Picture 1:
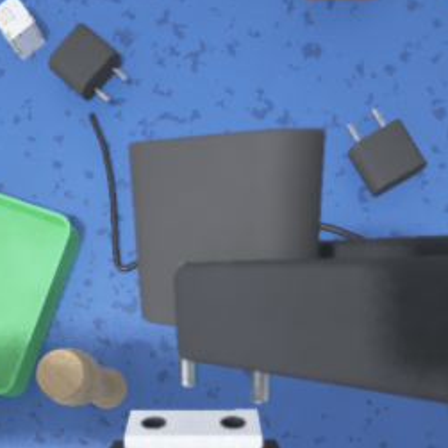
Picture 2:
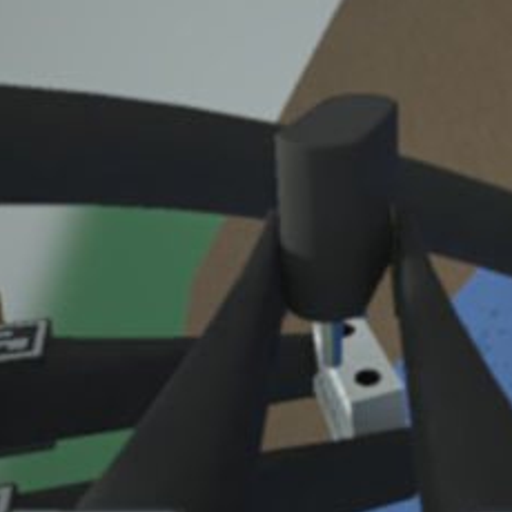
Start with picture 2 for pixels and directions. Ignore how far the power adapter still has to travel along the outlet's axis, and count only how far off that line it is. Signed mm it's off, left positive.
1.6 mm

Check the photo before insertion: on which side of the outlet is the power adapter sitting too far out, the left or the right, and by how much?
The left, 1.6 mm

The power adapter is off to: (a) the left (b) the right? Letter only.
a

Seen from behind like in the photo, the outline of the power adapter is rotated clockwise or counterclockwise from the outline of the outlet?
clockwise

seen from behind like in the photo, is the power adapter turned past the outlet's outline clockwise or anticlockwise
clockwise

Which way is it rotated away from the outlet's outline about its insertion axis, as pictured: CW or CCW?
CW

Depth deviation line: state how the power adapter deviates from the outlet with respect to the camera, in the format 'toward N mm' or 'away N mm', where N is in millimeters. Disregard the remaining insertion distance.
toward 7.6 mm

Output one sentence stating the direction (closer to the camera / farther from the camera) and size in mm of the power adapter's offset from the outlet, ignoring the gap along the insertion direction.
The power adapter is 7.6 mm closer to the camera.

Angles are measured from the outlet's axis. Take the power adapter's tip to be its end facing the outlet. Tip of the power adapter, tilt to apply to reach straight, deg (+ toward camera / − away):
-2°

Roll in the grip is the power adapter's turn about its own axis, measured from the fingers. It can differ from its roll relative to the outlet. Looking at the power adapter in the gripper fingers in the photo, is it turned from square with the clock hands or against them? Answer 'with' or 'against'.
with

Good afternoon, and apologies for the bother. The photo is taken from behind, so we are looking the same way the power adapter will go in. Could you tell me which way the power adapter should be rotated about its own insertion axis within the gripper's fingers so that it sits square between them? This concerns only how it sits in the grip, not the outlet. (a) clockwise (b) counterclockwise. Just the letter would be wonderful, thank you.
b

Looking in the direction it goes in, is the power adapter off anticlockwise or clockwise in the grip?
clockwise

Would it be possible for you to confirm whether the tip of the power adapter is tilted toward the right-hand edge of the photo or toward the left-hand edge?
It is tilted toward the left-hand edge.
